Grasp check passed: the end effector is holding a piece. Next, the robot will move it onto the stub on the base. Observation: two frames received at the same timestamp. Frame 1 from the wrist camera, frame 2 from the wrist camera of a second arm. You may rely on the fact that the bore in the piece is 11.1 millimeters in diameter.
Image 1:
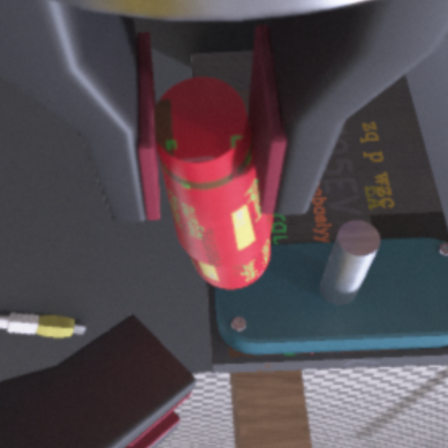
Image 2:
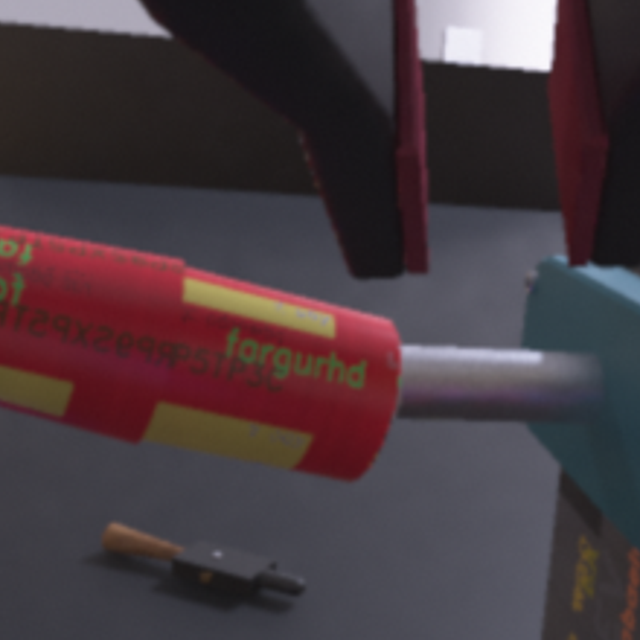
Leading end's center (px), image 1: (230, 250)
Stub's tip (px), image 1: (358, 238)
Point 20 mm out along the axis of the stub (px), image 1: (377, 194)
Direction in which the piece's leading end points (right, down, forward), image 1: [0.16, 0.28, 0.95]
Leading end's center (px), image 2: (368, 400)
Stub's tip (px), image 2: (394, 382)
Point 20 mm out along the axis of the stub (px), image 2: (254, 377)
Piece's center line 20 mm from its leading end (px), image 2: (195, 360)
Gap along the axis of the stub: 9.1 mm
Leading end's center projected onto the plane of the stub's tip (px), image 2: (446, 403)
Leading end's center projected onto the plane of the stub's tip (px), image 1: (229, 267)
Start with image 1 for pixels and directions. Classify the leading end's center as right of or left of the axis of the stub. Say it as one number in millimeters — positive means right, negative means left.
-29.1
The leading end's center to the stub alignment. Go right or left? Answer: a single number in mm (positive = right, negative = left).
29.1
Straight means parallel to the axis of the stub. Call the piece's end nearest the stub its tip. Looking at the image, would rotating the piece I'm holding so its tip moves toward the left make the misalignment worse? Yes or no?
No
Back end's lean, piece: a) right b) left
b
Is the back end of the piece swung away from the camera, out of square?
No
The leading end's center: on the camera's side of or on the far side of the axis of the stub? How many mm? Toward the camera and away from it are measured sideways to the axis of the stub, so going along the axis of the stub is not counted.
17.4 mm to the camera's side
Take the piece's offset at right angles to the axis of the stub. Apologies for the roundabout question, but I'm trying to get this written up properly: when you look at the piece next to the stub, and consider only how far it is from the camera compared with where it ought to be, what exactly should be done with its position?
Move it farther from the camera
